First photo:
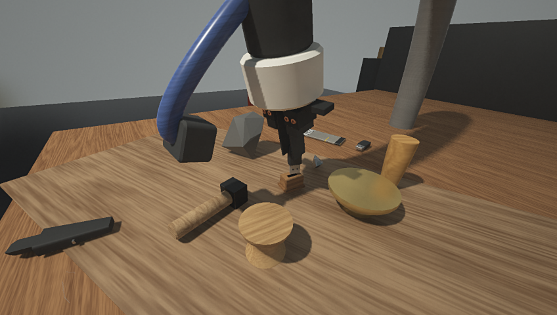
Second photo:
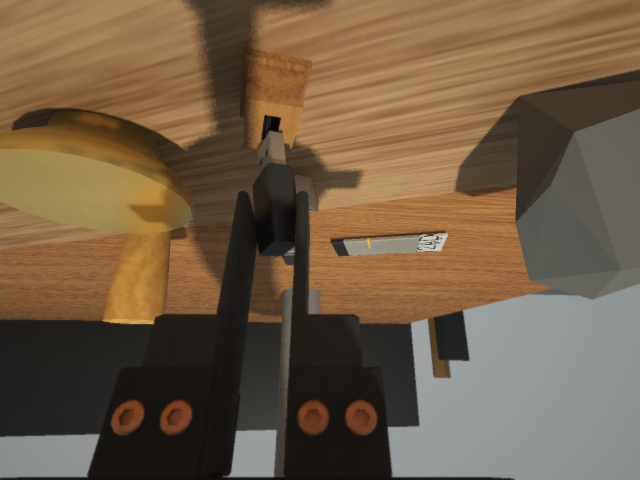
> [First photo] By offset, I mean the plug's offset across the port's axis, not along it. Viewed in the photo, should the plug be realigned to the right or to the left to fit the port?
Left

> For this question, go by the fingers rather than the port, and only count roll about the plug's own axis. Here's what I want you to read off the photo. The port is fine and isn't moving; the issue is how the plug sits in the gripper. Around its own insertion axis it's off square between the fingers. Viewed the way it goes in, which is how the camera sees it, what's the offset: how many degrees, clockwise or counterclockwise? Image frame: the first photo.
28.3 degrees clockwise

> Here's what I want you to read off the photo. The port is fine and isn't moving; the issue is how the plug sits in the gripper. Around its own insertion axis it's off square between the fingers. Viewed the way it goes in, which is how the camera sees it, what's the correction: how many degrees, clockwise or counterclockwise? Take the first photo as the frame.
28.3 degrees counterclockwise

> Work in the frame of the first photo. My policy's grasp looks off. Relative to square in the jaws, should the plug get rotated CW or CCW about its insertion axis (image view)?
CCW

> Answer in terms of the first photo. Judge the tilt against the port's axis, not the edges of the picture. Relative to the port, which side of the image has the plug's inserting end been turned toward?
Right

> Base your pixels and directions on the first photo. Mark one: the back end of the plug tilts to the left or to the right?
left

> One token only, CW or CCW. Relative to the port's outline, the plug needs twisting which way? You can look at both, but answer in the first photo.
CCW

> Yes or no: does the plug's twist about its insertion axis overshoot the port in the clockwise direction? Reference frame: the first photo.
Yes

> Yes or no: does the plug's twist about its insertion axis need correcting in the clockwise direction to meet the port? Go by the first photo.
No

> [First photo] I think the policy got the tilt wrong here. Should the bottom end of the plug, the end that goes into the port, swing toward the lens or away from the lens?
away

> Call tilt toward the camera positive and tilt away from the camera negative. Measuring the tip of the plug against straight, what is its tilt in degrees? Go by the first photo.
+4.8°

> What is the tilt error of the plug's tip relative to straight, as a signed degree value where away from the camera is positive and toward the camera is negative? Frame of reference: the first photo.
-4.8°

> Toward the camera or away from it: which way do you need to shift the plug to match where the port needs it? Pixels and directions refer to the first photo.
Toward

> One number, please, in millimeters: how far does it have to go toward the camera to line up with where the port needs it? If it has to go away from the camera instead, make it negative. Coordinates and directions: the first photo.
+2.2 mm

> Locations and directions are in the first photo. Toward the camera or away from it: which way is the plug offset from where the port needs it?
Away
